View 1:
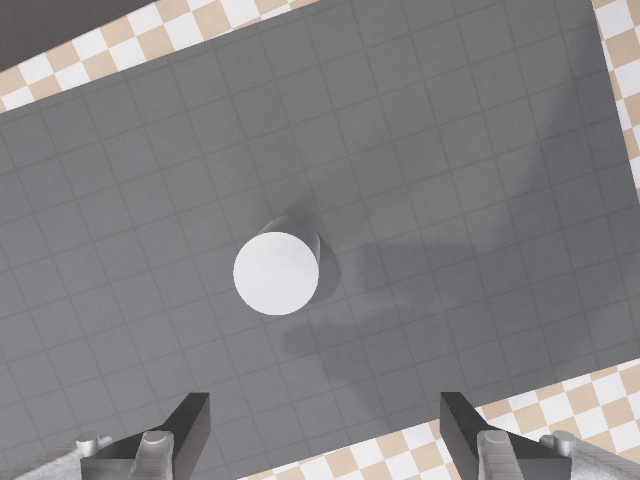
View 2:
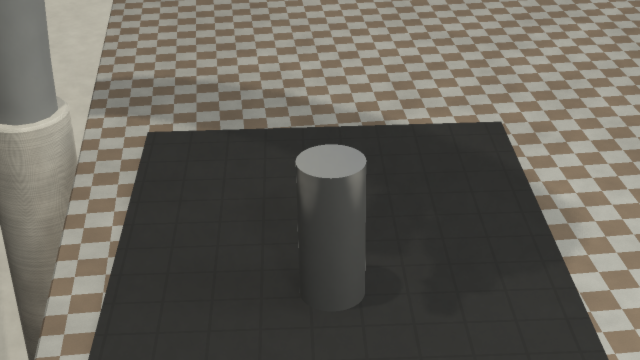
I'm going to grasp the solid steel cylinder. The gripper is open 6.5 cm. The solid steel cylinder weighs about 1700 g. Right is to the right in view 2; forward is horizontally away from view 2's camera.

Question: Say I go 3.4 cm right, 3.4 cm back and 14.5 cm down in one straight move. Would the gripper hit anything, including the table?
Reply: No
